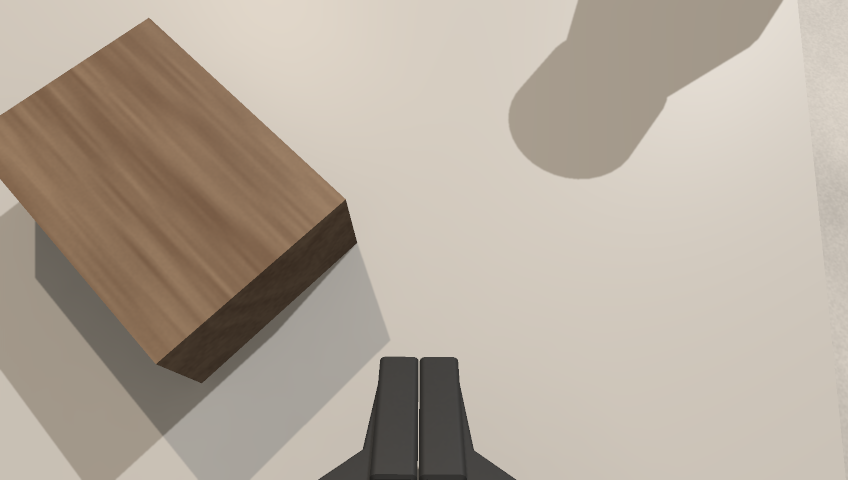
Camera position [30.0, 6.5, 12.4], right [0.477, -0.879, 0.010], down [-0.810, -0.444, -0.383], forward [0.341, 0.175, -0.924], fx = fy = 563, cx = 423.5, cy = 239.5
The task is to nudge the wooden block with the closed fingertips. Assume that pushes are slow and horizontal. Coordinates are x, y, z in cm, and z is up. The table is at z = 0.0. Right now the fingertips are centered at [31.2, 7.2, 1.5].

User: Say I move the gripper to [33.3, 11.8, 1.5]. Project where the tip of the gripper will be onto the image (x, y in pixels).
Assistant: [277, 203]

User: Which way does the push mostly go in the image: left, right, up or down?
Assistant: up

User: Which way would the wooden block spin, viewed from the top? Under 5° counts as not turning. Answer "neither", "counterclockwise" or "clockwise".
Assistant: counterclockwise
